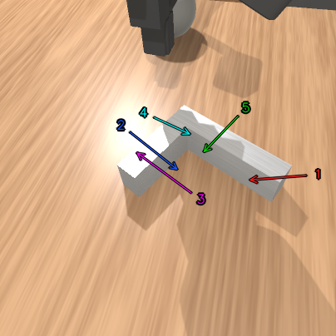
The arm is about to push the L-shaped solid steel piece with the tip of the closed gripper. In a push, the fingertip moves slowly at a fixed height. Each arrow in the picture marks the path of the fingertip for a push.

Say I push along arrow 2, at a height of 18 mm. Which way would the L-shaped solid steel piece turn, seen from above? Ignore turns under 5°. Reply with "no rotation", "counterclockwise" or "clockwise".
counterclockwise

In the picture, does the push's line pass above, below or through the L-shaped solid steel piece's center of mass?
Below it

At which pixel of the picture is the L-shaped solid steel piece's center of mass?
(198, 152)

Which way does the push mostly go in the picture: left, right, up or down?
right
